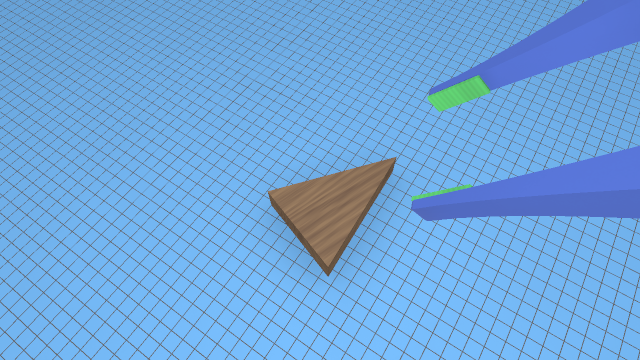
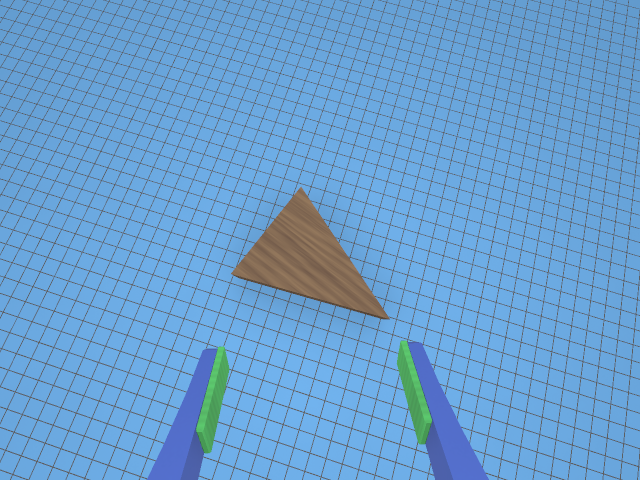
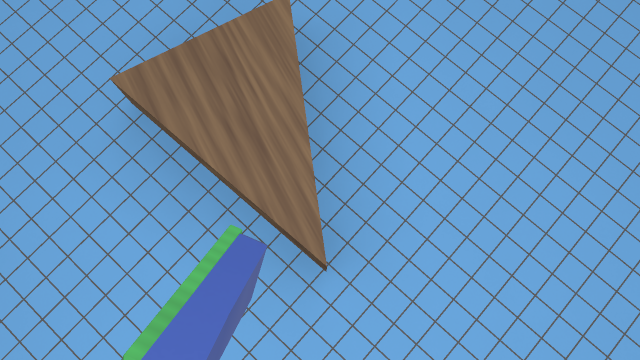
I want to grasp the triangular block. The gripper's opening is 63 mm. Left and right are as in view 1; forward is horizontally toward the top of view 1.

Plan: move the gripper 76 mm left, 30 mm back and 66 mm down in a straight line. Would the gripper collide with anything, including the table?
No.
